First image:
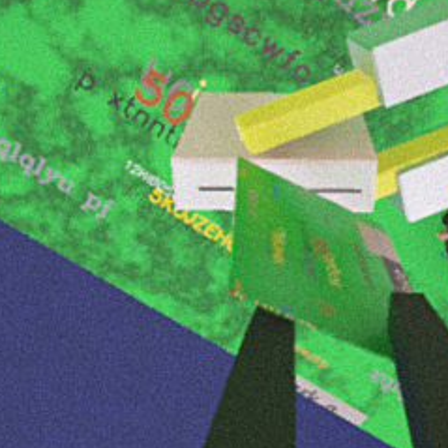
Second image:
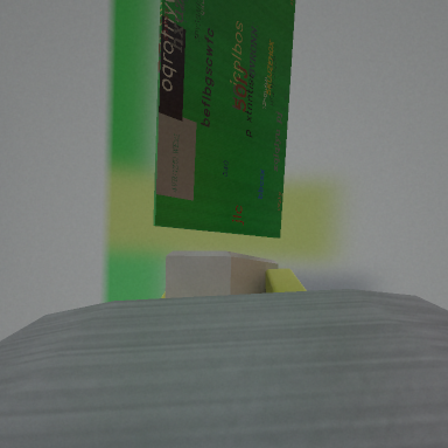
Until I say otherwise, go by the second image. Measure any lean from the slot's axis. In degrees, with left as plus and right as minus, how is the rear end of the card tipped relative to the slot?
-2°
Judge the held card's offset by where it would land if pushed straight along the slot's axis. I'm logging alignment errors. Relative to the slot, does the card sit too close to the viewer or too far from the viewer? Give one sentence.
It sits too close to the viewer.
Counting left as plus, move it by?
-1.3 mm
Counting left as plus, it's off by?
1.3 mm
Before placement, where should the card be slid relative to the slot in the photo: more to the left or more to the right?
It should be slid more to the right.
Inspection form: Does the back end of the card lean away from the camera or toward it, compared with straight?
The back end leans 4° toward the camera.
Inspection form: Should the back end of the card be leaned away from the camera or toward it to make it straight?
The back end should be leaned 4° away from the camera.
